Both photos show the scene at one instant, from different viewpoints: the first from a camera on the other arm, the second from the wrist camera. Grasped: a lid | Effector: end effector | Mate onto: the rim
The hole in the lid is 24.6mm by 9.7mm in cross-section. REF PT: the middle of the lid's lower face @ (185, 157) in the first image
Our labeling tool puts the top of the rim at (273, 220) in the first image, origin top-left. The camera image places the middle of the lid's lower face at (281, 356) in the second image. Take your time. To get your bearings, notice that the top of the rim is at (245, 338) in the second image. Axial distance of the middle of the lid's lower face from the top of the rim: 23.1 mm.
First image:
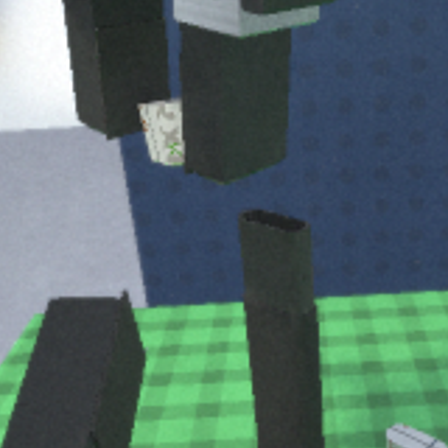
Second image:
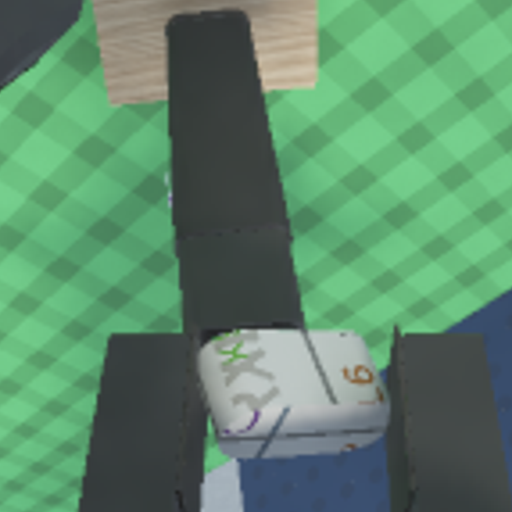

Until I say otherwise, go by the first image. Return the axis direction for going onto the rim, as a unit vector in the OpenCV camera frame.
[0.05, 0.91, 0.42]
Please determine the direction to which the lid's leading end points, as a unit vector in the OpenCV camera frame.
[0.18, 0.94, 0.29]
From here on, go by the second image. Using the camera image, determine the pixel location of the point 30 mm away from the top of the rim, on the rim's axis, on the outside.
(264, 477)
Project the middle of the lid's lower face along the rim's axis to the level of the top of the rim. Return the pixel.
(263, 247)
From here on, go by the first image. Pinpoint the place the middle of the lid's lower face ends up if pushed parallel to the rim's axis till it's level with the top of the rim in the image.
(197, 246)
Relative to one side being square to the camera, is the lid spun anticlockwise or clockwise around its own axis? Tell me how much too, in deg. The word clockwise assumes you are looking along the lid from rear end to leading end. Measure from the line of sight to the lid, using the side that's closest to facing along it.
15° anticlockwise
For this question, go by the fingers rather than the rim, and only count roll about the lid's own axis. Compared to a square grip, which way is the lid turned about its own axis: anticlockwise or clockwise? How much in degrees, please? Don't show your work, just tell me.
23° clockwise
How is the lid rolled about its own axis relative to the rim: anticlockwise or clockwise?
clockwise
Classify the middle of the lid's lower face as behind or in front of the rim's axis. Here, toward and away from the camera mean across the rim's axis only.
in front
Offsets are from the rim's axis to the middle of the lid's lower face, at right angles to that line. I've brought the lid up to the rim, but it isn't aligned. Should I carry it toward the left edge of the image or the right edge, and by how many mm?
The right edge, 20.3 mm
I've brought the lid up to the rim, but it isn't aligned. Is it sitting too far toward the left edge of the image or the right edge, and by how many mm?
The left edge, 20.3 mm
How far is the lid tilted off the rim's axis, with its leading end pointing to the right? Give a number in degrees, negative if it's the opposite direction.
+6
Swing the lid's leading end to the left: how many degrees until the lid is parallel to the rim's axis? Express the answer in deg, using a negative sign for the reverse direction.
+6
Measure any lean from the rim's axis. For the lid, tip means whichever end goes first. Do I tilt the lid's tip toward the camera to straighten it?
No.
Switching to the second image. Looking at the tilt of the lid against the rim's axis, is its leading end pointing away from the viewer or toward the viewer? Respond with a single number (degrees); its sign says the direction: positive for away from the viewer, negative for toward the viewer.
-2
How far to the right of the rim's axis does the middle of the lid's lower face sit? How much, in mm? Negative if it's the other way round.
+5.5
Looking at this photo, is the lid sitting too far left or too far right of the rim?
It's sitting too far right.
